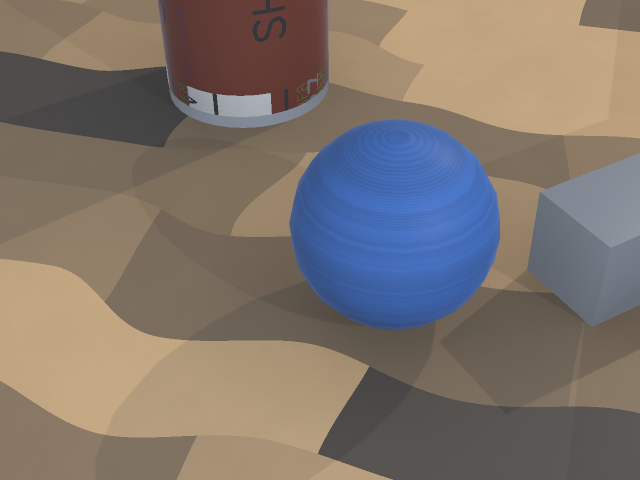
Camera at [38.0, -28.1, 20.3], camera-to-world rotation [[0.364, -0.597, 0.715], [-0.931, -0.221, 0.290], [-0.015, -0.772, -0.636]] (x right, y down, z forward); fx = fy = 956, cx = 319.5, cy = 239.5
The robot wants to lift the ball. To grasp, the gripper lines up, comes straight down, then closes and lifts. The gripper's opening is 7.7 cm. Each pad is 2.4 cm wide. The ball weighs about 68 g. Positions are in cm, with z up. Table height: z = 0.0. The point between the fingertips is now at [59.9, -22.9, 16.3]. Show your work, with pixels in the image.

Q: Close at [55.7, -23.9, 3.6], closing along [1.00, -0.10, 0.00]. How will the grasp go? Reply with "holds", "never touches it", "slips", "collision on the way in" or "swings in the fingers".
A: Open fingertips: [365, 394] and [480, 209]
Their height above the table: 3.6 cm
Way in: a finger hits the ball at [447, 140].
Answer: collision on the way in
